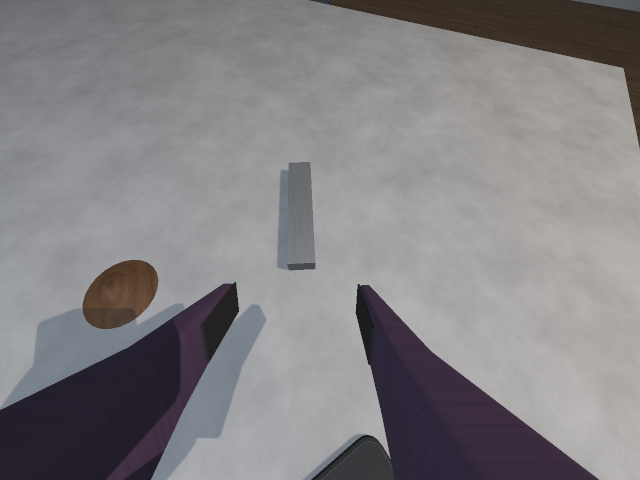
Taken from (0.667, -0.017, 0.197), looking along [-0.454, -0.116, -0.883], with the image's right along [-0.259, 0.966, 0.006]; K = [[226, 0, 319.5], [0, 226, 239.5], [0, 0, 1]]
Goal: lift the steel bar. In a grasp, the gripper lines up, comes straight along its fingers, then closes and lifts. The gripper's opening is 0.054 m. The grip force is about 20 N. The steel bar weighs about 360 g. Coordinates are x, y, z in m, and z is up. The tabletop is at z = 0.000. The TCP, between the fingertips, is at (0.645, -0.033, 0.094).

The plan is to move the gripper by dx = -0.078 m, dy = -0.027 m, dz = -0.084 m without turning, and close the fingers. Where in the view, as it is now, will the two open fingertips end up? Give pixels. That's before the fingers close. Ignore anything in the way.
(273, 232) and (330, 233)

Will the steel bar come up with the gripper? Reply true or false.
true

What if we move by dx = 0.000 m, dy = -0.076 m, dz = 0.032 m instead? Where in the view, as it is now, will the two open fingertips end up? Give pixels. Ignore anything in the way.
(18, 220) and (165, 222)

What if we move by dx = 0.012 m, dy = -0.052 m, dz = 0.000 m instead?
(122, 292) and (240, 294)
